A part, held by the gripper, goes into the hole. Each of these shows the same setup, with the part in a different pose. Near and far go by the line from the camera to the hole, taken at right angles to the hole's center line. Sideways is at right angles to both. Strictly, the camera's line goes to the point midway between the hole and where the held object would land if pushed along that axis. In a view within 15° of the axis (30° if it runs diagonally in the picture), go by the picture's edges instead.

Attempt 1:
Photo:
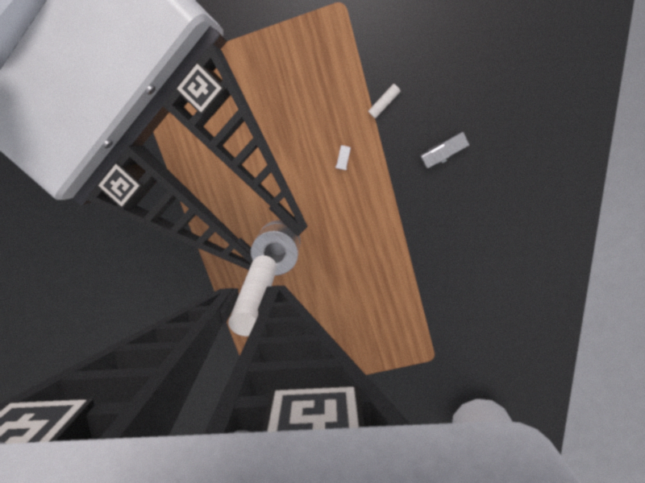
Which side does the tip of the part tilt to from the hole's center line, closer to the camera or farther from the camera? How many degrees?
Closer, 12°
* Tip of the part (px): (264, 266)
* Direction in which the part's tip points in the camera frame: [0.07, -0.49, 0.87]

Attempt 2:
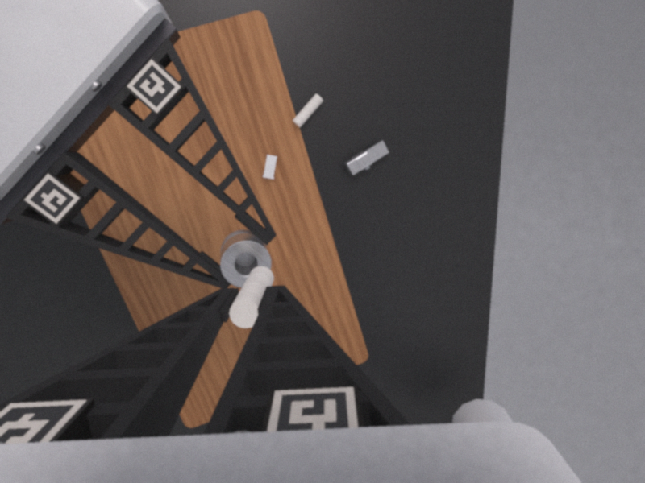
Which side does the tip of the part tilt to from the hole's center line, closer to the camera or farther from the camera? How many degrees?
Farther, 4°
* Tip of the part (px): (261, 277)
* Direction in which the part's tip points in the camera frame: [0.00, -0.24, 0.97]

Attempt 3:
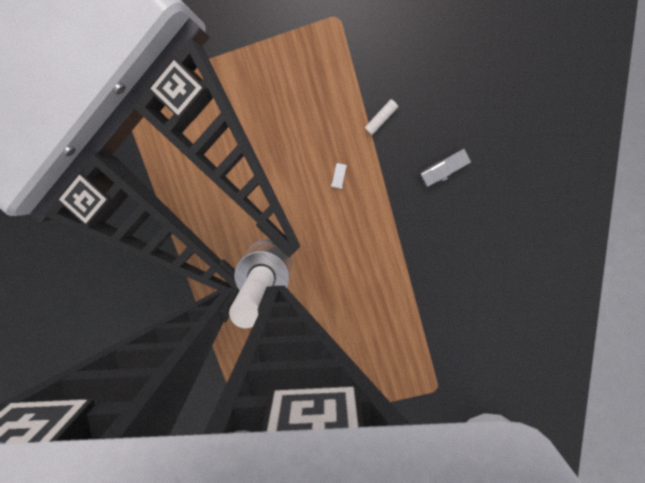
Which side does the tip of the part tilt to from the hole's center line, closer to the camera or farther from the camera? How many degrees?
0°
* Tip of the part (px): (261, 277)
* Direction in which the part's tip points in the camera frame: [0.00, -0.24, 0.97]

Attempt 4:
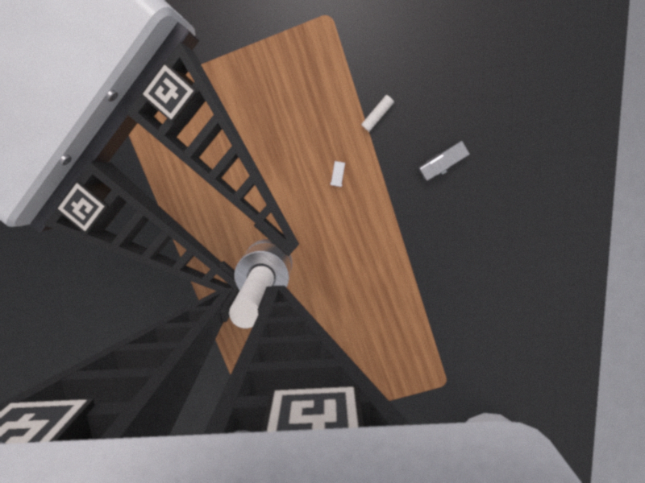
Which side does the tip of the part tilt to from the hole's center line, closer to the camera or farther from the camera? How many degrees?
0°
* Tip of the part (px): (261, 277)
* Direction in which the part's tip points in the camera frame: [0.00, -0.24, 0.97]
